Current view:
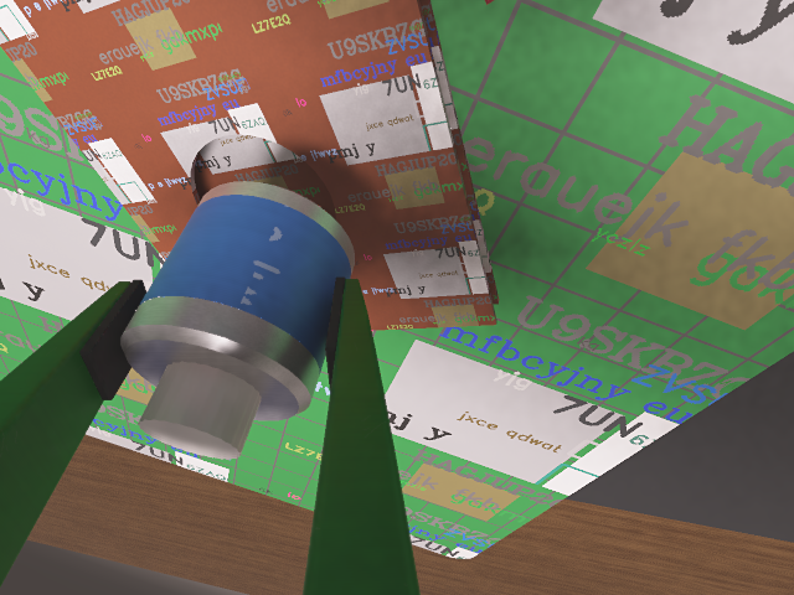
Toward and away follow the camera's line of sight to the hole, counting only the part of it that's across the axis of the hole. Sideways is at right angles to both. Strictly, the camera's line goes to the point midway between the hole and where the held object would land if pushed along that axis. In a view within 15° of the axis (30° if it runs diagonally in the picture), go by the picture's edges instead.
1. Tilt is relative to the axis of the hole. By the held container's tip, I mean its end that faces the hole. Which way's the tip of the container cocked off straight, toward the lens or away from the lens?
Toward

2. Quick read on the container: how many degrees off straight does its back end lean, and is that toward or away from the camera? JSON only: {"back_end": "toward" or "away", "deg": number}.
{"back_end": "away", "deg": 8}

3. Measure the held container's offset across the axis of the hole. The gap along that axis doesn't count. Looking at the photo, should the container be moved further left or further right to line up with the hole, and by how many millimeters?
Further left, 8.2 mm

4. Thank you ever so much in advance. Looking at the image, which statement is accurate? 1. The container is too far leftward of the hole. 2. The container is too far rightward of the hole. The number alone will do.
2

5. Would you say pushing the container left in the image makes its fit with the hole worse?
No

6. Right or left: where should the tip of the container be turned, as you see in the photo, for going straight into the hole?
right

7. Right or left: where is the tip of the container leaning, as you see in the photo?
left

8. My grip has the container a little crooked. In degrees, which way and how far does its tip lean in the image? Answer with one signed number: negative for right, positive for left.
6°

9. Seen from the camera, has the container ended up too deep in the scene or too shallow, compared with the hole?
Too shallow
